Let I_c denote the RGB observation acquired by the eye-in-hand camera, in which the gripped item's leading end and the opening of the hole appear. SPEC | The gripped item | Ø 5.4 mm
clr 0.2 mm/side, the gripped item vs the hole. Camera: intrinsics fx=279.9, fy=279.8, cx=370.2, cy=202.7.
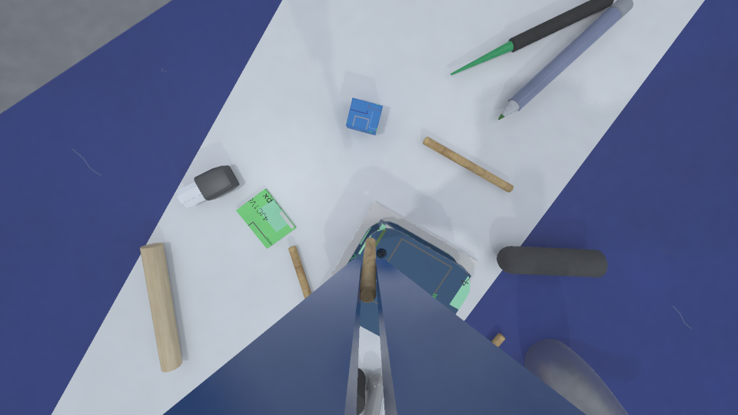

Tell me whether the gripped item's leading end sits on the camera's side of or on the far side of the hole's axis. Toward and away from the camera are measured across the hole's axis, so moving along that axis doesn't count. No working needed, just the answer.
Camera's side

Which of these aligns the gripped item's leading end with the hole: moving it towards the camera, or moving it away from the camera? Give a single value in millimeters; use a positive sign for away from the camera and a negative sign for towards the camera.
11

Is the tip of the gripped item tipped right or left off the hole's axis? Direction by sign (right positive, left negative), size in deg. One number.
1.0

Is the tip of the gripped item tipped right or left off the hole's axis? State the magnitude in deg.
1.0° right

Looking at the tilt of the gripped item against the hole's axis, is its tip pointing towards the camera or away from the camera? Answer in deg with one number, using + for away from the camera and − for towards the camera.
2.1

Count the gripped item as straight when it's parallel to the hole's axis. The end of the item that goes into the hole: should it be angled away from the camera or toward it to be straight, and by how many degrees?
Toward the camera, 2.1°

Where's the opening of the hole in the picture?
(381, 253)

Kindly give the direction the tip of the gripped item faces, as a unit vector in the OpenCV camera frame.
[0.01, -0.11, 0.99]

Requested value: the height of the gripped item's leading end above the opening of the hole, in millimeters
12

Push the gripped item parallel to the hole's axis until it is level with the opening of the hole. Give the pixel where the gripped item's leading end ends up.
(370, 236)

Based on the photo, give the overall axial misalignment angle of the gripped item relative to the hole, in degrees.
2.3
